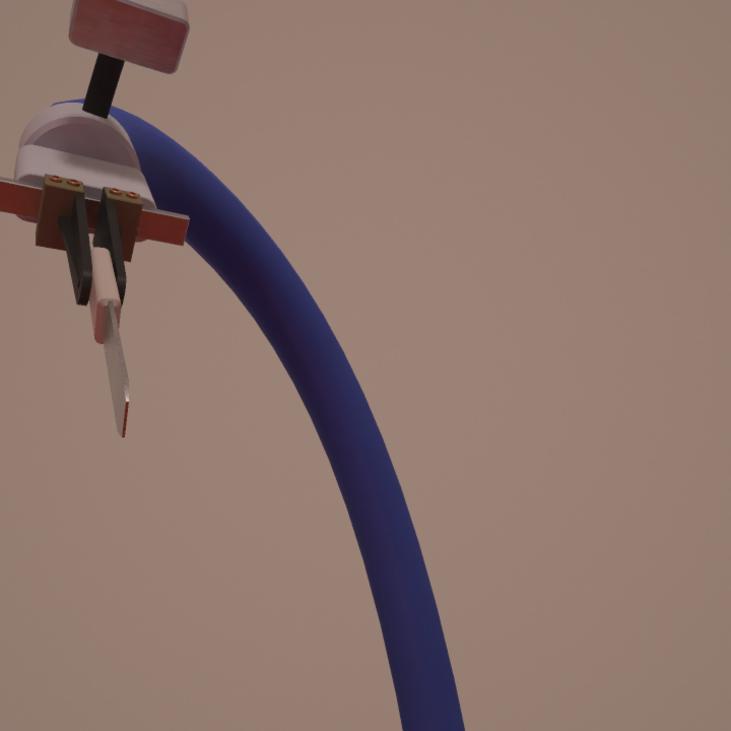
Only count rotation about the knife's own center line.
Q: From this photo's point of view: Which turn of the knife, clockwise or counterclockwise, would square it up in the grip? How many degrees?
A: clockwise, 5°
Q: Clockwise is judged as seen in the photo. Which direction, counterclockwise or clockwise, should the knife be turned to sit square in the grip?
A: clockwise
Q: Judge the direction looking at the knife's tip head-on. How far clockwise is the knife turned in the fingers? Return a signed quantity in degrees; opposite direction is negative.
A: -5
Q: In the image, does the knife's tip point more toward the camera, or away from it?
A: toward
